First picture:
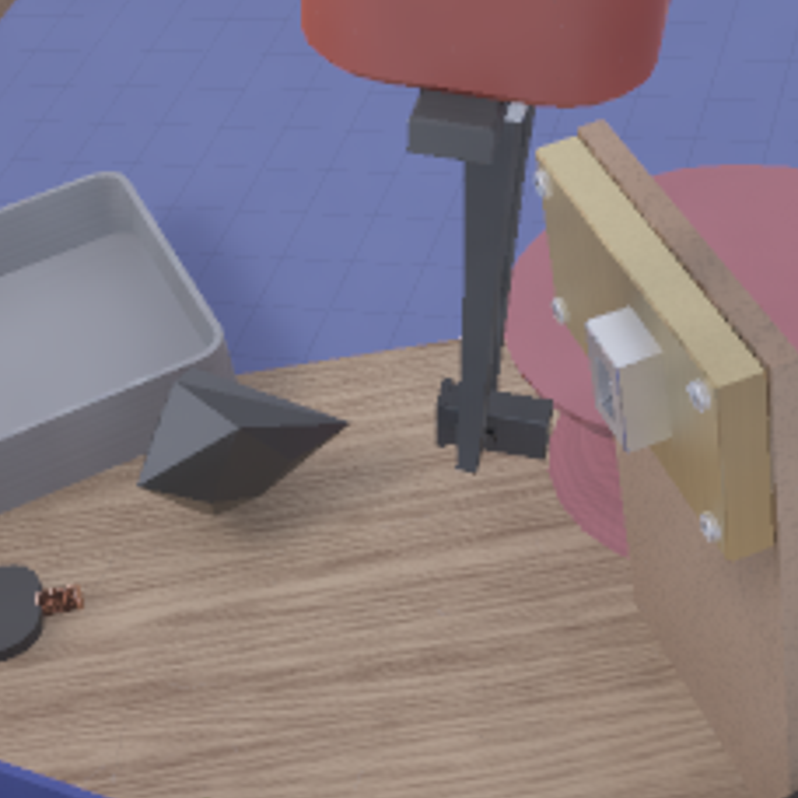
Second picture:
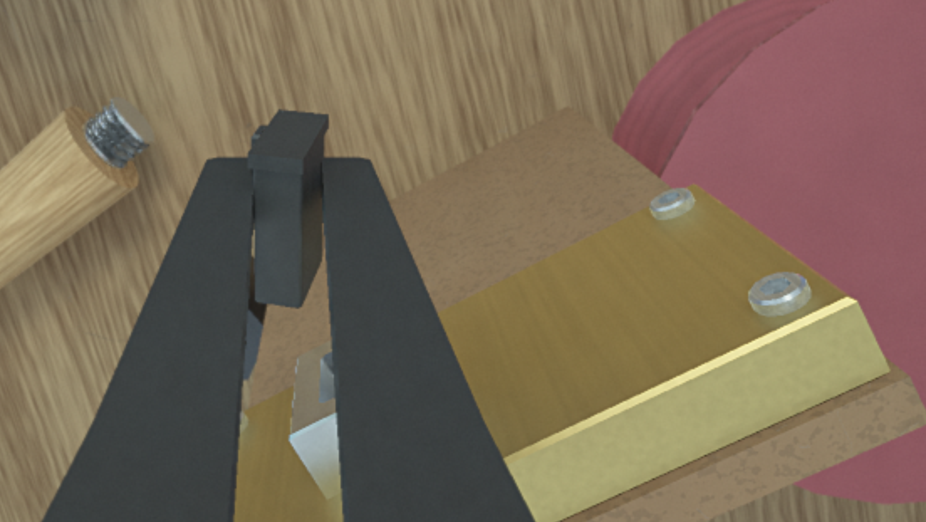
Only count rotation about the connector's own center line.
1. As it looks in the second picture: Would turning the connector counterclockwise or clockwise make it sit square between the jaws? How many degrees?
counterclockwise, 15 degrees

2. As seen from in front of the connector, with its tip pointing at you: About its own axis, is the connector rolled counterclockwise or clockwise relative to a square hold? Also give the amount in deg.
counterclockwise, 15 degrees

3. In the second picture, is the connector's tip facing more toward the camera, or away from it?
away

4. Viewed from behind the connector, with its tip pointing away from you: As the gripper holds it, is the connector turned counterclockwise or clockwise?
clockwise

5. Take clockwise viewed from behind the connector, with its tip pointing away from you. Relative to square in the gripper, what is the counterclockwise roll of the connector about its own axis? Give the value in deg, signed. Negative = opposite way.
-15
